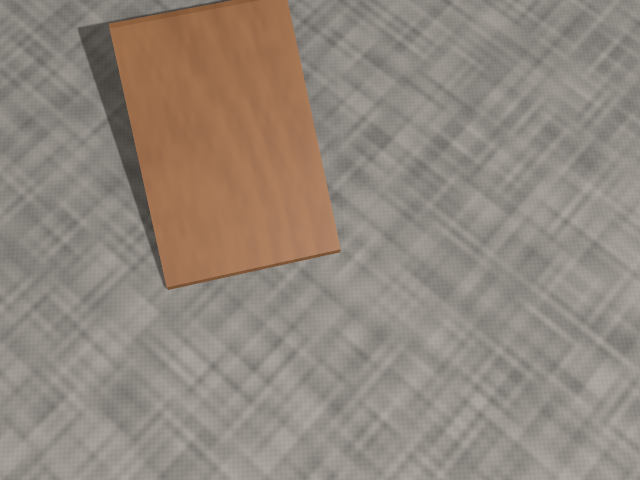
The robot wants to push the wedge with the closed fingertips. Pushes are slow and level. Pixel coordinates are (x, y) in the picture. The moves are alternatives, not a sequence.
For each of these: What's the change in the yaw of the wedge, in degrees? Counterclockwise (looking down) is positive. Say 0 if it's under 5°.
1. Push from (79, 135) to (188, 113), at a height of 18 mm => 0
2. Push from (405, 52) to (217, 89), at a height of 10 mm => 31
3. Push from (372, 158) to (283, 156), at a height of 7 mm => -14
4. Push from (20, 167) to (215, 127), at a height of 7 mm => 0
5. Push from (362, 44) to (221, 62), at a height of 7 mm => 36
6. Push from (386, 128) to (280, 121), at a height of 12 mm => 0
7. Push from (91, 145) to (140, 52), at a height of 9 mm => -24
